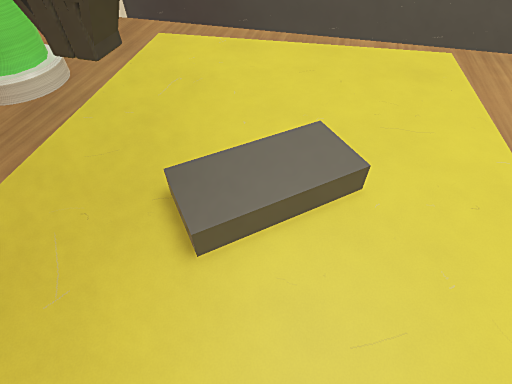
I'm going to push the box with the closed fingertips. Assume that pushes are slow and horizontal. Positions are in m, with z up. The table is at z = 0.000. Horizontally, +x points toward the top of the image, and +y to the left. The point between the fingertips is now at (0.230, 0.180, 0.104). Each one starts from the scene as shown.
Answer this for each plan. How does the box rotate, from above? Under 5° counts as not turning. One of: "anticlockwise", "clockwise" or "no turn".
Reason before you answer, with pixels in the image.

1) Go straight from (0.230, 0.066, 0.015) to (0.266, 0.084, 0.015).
Center of mass: (267, 179)
Path: (360, 213) to (319, 169)
Looking along the push, its line passes 0.031 m right of the center of mass.
Pushing on the right turns it counterclockwise.
Answer: anticlockwise

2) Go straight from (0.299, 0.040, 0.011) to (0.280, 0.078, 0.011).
Center of mass: (267, 179)
Path: (372, 142) to (323, 159)
Looking along the push, its line passes 0.001 m left of the center of mass.
That leaves almost no lever to turn it.
Answer: no turn

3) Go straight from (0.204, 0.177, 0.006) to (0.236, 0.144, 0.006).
Center of mass: (267, 179)
Path: (154, 263) to (222, 215)
The line of the push goes through the center of mass.
That leaves almost no lever to turn it.
Answer: no turn

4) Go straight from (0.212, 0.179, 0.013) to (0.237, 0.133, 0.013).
Center of mass: (267, 179)
Path: (150, 242) to (239, 206)
Looking along the push, its line passes 0.014 m right of the center of mass.
Pushing on the right turns it counterclockwise.
Answer: anticlockwise

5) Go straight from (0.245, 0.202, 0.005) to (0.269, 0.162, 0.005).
Center of mass: (267, 179)
Path: (129, 204) to (198, 176)
Looking along the push, its line passes 0.030 m left of the center of mass.
Pushing on the left turns it clockwise.
Answer: clockwise
